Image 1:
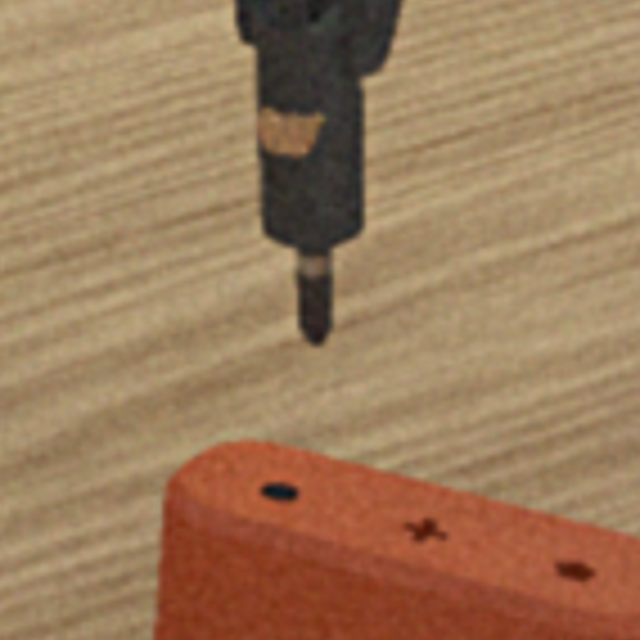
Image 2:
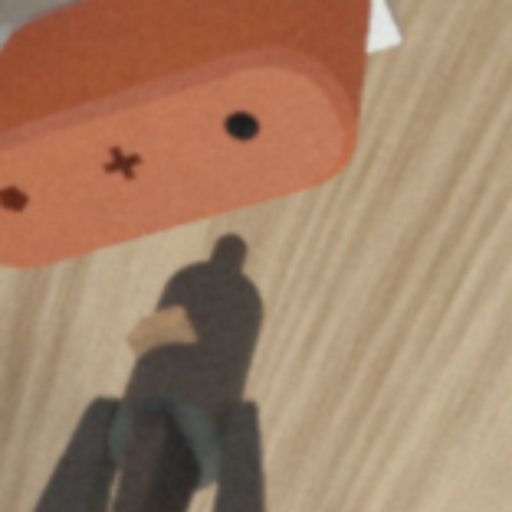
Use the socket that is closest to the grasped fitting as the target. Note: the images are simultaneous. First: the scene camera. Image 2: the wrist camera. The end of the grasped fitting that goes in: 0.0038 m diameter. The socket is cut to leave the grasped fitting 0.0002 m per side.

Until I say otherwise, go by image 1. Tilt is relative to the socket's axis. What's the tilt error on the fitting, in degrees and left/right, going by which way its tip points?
6° right

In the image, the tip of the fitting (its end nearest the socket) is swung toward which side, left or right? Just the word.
right

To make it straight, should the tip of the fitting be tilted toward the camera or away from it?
The tip should be tilted 8° toward the camera.

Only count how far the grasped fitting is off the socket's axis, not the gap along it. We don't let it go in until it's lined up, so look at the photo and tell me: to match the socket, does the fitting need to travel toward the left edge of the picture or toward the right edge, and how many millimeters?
Toward the left edge, 2.2 mm

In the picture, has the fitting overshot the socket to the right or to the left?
It has overshot to the right.

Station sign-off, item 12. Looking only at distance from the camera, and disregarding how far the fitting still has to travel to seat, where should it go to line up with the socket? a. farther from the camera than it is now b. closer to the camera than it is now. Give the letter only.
b

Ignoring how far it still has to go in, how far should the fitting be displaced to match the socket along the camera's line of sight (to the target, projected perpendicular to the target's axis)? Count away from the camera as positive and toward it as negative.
-4.0 mm

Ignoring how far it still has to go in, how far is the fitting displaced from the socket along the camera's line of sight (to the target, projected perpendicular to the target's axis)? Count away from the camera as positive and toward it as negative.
+4.0 mm
